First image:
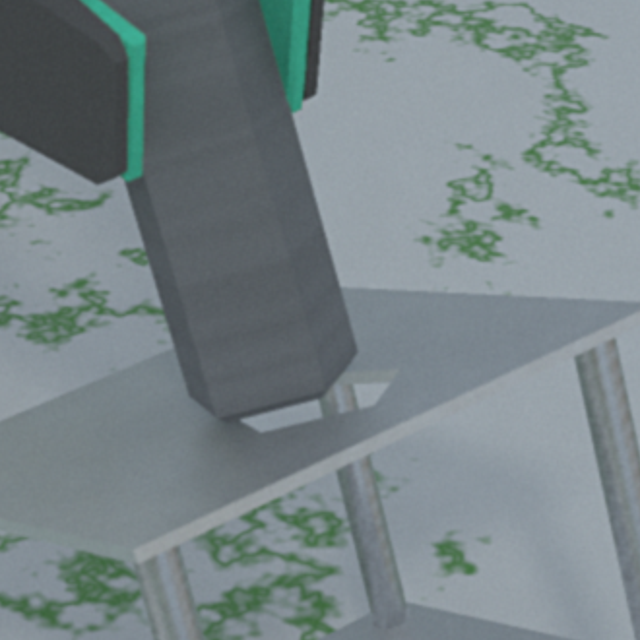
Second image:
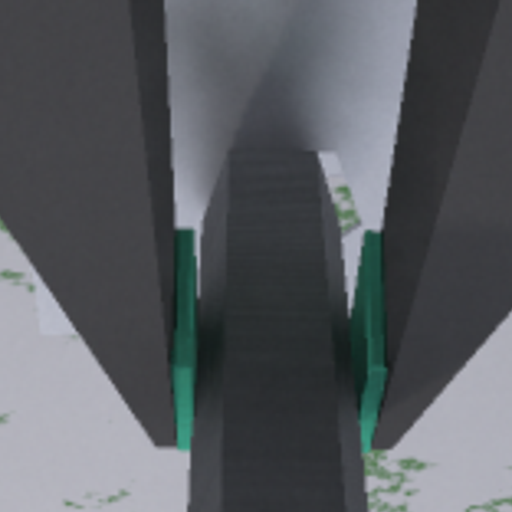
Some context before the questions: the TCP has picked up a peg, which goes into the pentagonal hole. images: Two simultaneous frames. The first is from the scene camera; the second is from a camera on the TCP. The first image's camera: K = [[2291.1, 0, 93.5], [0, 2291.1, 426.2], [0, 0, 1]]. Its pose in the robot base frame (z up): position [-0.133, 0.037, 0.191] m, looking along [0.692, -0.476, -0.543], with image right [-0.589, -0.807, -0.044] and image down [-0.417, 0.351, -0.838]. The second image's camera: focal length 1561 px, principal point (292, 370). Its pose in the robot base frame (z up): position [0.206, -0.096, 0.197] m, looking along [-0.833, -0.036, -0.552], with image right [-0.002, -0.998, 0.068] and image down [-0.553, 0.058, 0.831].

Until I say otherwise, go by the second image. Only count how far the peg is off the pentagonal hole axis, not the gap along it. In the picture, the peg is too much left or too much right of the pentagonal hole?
Too much left

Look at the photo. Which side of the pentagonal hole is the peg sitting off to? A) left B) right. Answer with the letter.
A
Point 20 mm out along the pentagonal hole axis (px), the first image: (271, 227)

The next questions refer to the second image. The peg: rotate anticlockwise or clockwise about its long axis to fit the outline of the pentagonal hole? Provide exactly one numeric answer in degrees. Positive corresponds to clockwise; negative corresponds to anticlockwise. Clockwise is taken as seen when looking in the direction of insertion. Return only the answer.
-3
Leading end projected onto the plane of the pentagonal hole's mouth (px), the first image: (278, 405)
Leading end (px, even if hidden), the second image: (271, 199)
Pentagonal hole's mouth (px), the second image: (292, 208)
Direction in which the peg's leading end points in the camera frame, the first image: [0.29, 0.92, 0.27]
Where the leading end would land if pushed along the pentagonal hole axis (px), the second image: (270, 193)
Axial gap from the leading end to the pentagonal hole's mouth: 2 mm
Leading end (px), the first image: (275, 391)
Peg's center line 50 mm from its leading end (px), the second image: (276, 406)
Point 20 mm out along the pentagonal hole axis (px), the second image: (302, 280)
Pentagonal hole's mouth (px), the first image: (313, 398)

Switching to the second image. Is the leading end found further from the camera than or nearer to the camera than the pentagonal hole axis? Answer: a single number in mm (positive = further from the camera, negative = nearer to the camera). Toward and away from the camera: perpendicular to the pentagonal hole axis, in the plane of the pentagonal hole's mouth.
-3

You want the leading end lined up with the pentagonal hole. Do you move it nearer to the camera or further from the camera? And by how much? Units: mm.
Further, 3 mm

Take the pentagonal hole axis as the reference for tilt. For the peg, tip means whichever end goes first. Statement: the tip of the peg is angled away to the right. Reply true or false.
true

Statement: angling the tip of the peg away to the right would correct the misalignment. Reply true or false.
false
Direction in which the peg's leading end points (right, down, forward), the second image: [-0.02, -0.57, 0.82]
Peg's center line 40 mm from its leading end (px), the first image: (175, 47)

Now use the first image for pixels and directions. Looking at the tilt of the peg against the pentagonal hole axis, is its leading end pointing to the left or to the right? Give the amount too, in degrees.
Right, 2°
